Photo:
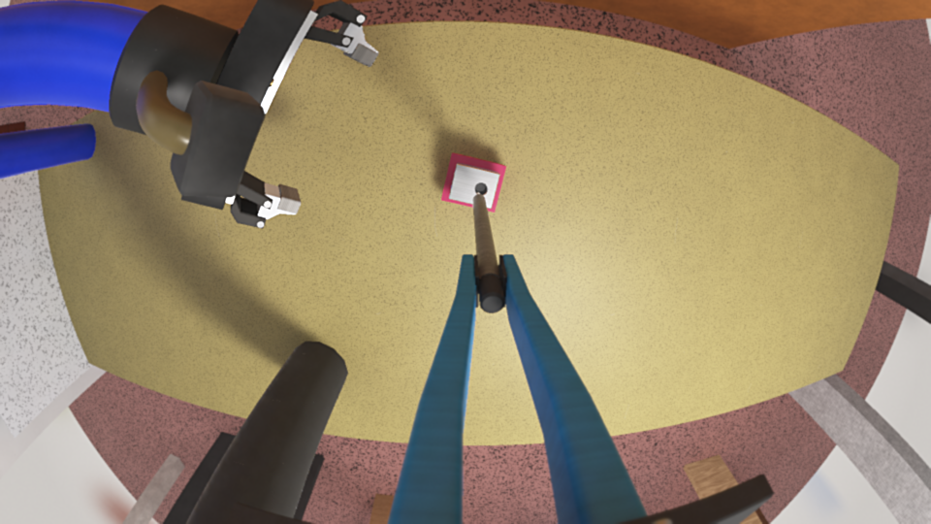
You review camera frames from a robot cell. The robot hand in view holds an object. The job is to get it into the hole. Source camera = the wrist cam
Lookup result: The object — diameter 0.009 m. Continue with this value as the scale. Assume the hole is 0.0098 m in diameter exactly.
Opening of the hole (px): [481, 189]
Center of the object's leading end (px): [477, 192]
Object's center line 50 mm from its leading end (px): [480, 214]
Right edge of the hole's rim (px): [487, 189]
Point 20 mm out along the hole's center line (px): [482, 192]
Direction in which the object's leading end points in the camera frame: [0.00, -0.45, 0.90]

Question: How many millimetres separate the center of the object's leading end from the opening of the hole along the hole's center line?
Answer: Can't tell exactly from nearly end-on: roughly 0 to 22 mm. A look from the side would help.
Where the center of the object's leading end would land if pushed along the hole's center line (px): [477, 189]
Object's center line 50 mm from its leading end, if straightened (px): [481, 204]

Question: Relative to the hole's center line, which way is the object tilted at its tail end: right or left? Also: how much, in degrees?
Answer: 0 degrees

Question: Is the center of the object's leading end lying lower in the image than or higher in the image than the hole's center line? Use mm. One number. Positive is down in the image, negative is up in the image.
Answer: 0.3

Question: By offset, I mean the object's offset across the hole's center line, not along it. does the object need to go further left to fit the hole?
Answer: no

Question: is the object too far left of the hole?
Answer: yes

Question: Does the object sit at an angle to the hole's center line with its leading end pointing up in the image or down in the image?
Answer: Up

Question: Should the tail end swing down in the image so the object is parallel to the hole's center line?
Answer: No
